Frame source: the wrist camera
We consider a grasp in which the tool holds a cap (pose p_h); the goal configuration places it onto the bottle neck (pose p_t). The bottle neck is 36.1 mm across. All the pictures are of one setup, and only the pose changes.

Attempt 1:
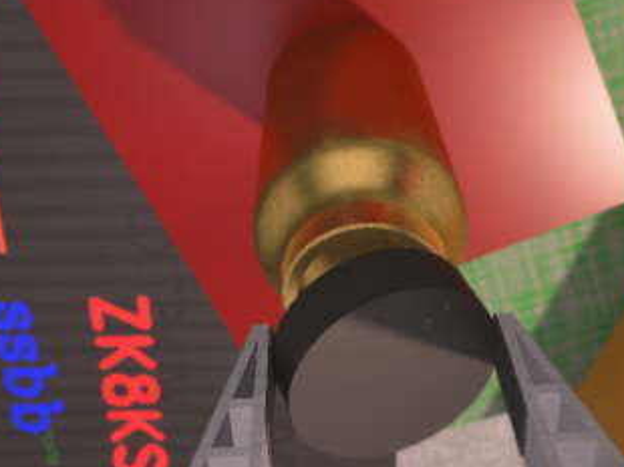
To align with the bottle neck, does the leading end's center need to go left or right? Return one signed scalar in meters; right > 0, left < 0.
0.000
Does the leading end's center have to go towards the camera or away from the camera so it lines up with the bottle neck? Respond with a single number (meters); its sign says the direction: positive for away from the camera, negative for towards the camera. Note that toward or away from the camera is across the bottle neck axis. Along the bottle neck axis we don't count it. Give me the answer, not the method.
0.002
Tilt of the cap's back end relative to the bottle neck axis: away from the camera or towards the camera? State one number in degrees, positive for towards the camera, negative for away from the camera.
-8
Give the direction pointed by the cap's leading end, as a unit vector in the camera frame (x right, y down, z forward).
[-0.29, -0.47, 0.83]

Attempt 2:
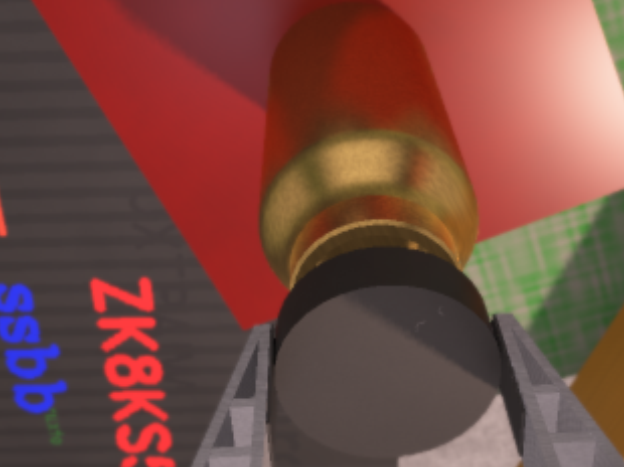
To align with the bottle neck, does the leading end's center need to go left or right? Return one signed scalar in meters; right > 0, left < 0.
0.000
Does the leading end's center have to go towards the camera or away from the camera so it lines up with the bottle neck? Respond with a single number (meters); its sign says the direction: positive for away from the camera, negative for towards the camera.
0.000
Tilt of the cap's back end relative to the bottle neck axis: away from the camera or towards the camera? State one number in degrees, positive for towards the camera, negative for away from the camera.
0
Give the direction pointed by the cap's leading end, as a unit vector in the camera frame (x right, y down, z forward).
[0.01, -0.45, 0.89]

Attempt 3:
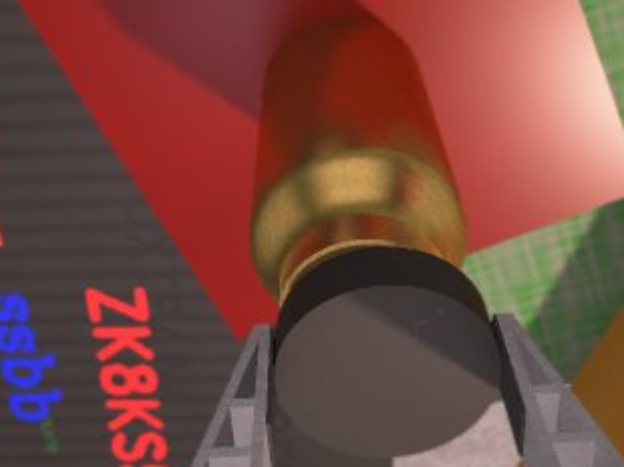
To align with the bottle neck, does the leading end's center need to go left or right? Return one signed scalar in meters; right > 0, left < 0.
-0.003
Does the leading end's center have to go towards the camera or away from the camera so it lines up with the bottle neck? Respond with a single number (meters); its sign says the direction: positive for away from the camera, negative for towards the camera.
0.004
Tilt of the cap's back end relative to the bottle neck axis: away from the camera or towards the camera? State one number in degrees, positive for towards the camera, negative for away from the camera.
0
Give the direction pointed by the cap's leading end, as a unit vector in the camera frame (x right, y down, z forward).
[0.01, -0.45, 0.89]
